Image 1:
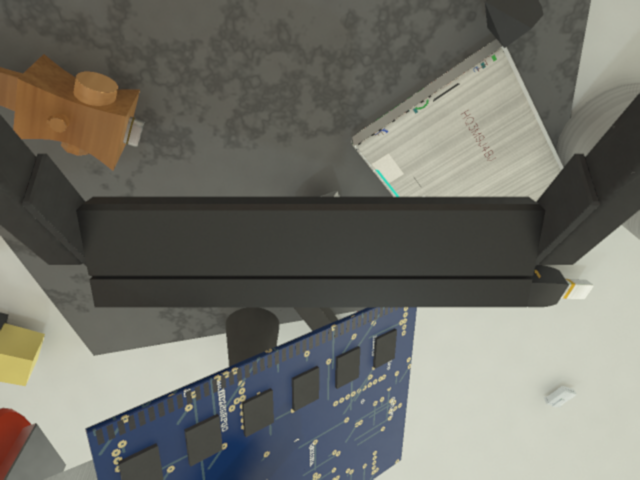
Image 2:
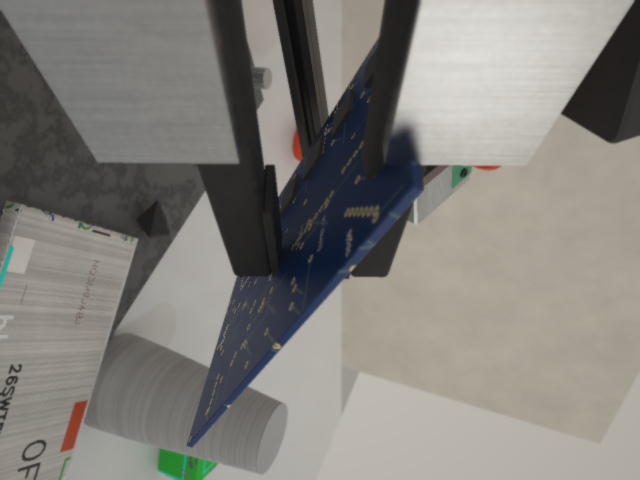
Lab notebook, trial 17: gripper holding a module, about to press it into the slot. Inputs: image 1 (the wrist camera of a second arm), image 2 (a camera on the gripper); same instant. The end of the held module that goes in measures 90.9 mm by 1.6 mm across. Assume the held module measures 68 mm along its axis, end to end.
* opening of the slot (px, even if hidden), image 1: (310, 299)
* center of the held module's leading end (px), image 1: (287, 343)
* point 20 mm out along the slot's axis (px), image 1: (310, 370)
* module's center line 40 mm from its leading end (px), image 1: (289, 465)
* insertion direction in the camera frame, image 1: [0.00, -0.93, -0.37]
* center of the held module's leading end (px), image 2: (307, 154)
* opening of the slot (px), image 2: (312, 149)
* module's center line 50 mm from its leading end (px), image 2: (281, 286)
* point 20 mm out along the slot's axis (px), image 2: (307, 188)
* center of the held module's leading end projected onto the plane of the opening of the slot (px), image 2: (311, 133)
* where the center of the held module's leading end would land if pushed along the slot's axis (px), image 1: (286, 300)

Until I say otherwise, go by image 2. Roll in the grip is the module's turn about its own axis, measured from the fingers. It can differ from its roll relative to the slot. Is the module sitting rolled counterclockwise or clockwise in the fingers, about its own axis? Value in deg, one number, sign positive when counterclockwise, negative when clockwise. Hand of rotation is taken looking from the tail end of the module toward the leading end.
-28

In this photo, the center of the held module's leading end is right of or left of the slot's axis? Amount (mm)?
left, 1.2 mm

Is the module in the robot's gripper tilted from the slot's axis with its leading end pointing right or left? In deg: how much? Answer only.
right, 1°

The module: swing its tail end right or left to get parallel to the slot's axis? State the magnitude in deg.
right, 1°

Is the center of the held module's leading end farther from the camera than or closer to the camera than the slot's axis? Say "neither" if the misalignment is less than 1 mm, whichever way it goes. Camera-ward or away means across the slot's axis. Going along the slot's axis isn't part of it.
closer

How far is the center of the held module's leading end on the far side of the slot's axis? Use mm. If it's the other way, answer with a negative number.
-5.6

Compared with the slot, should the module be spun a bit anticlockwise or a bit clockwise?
anticlockwise

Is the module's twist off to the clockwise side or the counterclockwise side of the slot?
clockwise
